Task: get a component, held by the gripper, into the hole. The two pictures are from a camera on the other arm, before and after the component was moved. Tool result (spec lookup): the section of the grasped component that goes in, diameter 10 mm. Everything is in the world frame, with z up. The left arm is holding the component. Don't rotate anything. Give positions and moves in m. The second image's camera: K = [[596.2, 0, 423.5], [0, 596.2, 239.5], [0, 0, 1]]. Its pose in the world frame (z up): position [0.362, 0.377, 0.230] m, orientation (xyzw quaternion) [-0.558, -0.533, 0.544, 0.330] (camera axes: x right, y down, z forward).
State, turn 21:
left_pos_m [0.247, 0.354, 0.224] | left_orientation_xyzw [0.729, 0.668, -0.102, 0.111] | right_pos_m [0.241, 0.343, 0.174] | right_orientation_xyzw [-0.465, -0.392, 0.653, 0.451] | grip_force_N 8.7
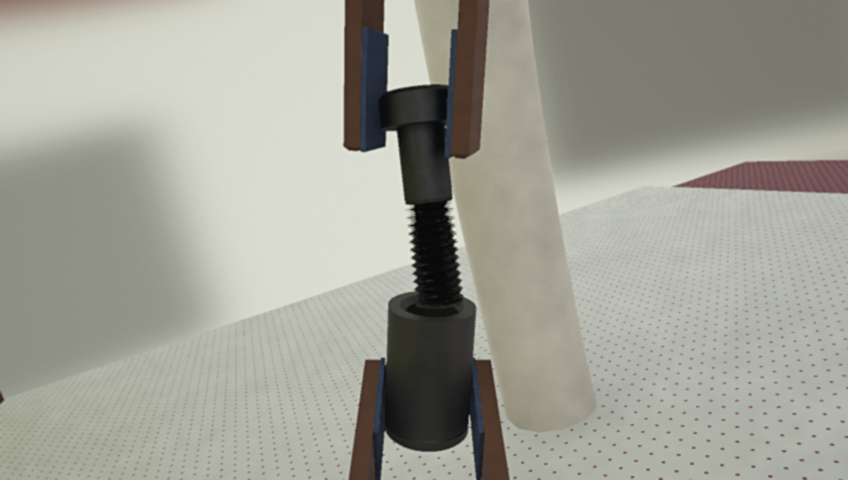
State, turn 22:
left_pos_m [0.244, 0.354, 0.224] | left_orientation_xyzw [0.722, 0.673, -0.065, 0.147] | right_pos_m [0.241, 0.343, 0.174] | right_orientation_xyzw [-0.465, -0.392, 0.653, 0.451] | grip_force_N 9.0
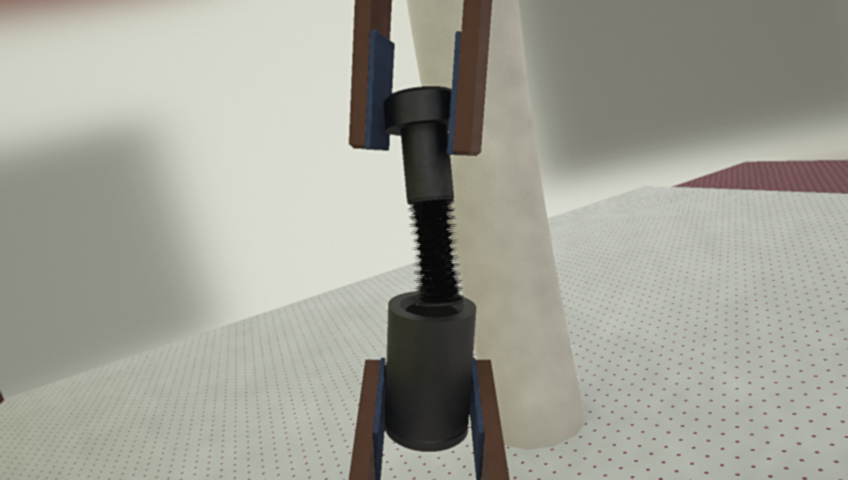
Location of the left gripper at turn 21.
[0.247, 0.354, 0.224]
